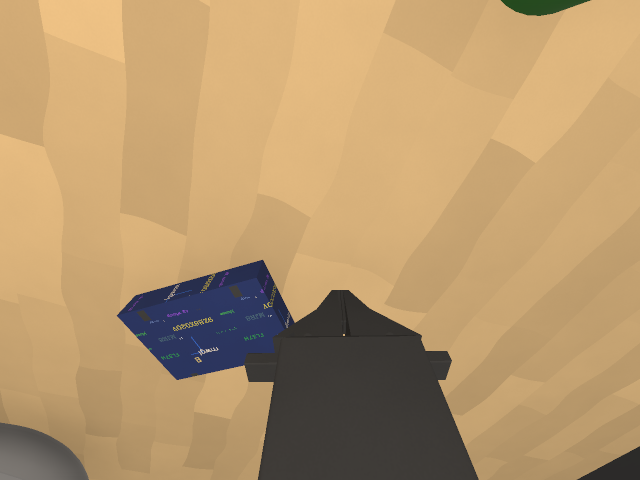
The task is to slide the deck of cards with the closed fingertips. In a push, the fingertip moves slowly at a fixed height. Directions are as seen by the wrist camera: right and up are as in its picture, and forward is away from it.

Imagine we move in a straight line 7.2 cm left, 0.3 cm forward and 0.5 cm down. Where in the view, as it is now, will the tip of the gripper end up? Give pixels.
(226, 302)

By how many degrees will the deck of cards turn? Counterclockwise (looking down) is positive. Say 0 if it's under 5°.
15

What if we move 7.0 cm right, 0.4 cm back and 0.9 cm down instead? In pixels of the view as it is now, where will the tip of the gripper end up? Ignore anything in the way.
(454, 312)

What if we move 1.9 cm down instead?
(339, 326)
